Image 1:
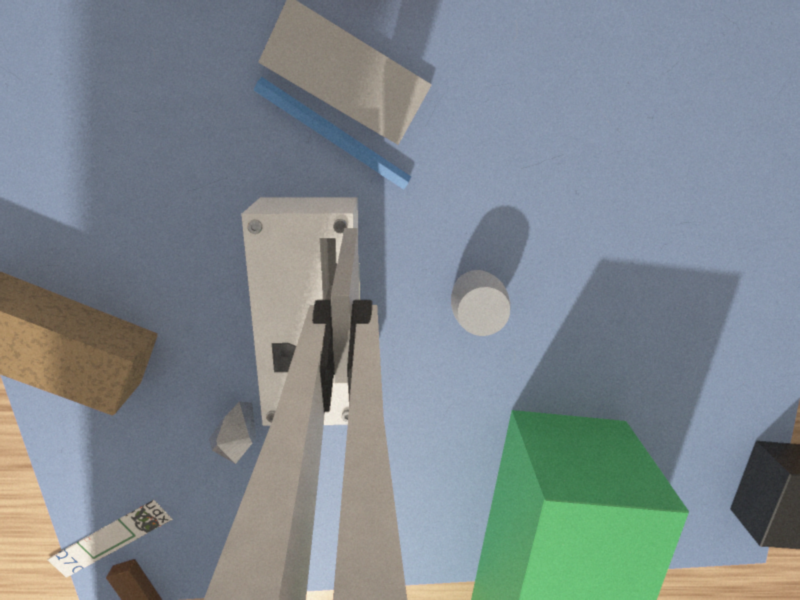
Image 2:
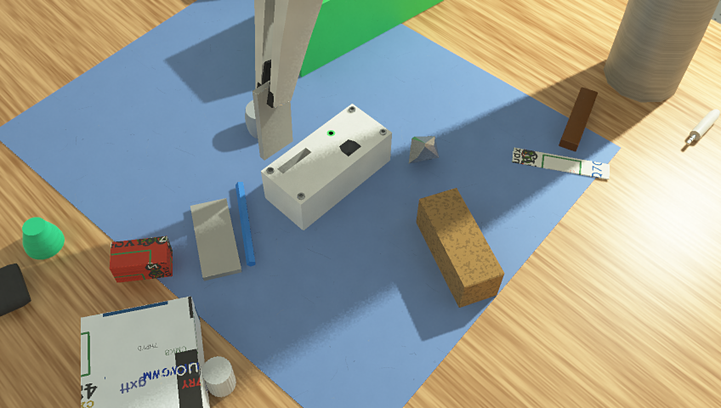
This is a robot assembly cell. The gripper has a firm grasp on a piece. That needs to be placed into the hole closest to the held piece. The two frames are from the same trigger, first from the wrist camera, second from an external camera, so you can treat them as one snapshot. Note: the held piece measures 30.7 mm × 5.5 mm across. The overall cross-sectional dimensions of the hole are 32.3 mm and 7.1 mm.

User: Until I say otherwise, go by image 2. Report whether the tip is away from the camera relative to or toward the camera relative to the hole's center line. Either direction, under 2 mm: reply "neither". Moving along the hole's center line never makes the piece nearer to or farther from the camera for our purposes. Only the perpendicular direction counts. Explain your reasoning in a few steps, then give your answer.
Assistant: Image 2: tip at (276, 149), hole at (294, 160)
Image 1: tip at (351, 262), hole at (329, 272)
Let g be the gap along the axis, d the offset away from image 2's camera, and s the offset to the right in image 2
s ≈ -13.5 mm
In image 2 it looks 10.5 mm out along the axis: 0.63 g + 0.77 d + 0.01 s = 10.5
In image 1 it looks 7.8 mm across the axis (right is positive): 0.95 d - 0.31 s = 7.8
Solving: g = 12.2 mm, d = 3.8 mm
Final answer: away
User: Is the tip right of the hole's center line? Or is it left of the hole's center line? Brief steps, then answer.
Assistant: Tip at (276, 149), hole at (294, 160)
Gap along the axis ≈ 12.2 mm
Pushed straight in, it lands at (277, 158)
Its miss has a component of 16.4 px left
Scale that way ≈ 1.21 px/mm
Offset = 16.4 / 1.21 = 13.6 mm
Final answer: left
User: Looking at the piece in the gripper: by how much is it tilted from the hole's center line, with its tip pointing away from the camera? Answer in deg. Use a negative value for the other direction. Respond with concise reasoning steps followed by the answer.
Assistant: If it were straight, the piece would be seen about 40° from end-on
It's seen about 43° from end-on
Its back end leans 43 - 40 = 3° away from the camera, so its tip points toward the camera
Final answer: -3
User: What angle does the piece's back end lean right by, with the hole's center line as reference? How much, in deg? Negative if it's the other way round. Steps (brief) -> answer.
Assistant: Tip at (276, 149)
30 mm back along its center line: (274, 123)
If it were straight, that would be at (273, 124)
The difference has a component of 1.0 px right
At about 1.29 px/mm, that's 1.0 / 1.29 = 0.8 mm
Its back end leans asin(0.8 / 30) = 2° that way, so its tip points left
Final answer: +2
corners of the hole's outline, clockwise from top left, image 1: (319, 238), (335, 237), (338, 306), (323, 306)
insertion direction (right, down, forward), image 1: [-0.02, -0.35, 0.94]
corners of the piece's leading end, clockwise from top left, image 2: (260, 157), (288, 137), (292, 141), (264, 160)
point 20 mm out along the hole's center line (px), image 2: (293, 144)
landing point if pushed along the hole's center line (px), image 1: (353, 254)
